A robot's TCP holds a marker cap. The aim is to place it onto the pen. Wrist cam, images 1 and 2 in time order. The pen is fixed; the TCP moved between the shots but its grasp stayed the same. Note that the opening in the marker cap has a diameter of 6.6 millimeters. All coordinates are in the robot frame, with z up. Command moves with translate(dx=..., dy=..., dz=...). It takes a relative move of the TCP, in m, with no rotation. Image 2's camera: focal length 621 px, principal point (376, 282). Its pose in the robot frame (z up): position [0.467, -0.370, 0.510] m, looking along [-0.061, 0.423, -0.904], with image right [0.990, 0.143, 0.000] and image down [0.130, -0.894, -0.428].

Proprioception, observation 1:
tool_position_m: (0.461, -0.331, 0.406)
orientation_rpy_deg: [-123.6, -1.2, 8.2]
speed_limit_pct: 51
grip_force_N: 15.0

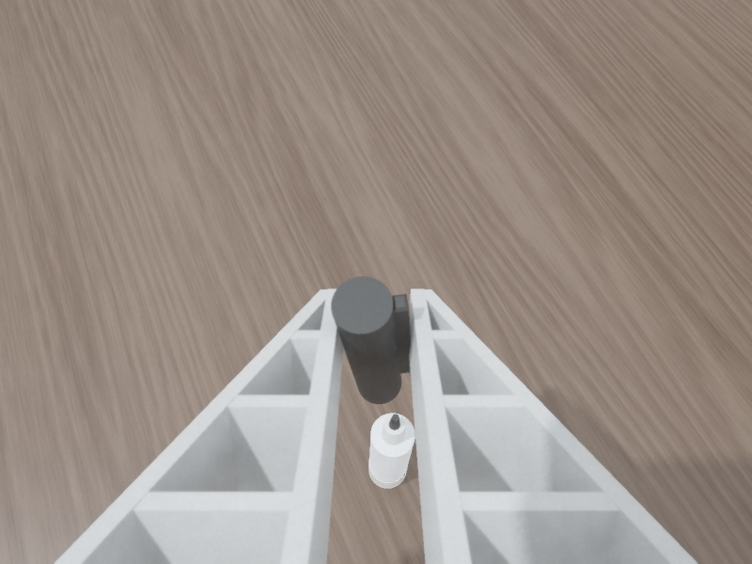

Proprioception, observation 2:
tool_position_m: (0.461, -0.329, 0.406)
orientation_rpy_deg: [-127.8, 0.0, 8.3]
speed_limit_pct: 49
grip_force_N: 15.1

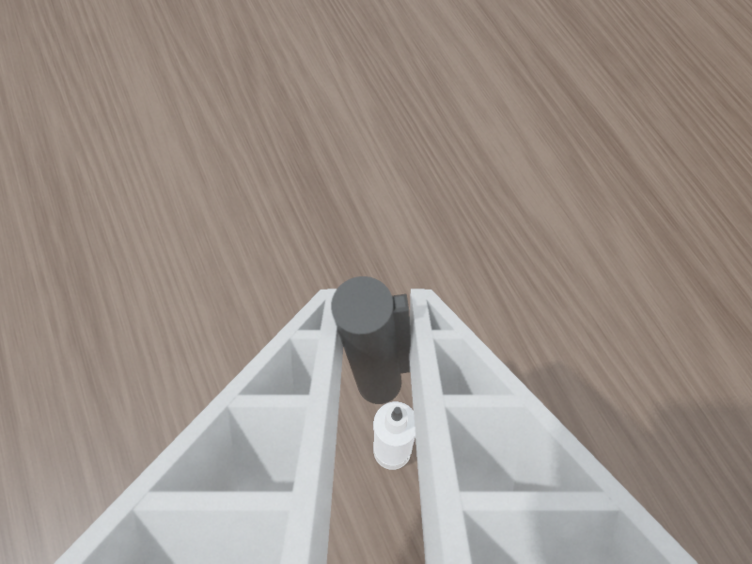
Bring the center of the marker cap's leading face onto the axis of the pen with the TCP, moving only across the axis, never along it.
translate(dx=0.005, dy=0.001, dz=0.000)
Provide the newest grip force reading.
15.1 N
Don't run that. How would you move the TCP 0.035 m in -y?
translate(dx=0.000, dy=-0.035, dz=0.000)
